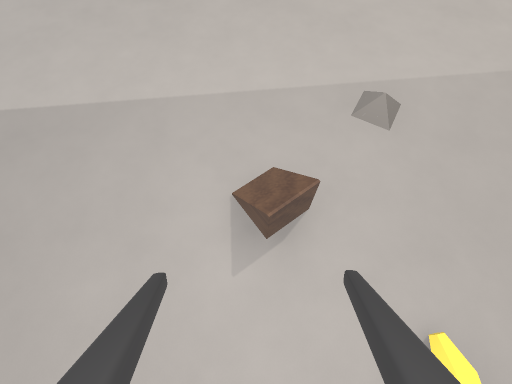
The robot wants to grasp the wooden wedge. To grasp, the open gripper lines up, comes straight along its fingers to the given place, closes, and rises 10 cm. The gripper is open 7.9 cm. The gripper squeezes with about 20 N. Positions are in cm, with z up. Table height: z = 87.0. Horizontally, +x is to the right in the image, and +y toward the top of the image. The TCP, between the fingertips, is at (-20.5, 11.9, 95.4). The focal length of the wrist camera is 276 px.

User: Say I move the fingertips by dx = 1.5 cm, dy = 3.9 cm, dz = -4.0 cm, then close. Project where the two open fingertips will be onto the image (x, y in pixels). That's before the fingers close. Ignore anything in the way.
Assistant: (217, 226) and (341, 224)

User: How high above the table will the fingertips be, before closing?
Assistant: 4.4 cm

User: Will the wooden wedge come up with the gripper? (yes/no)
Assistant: no
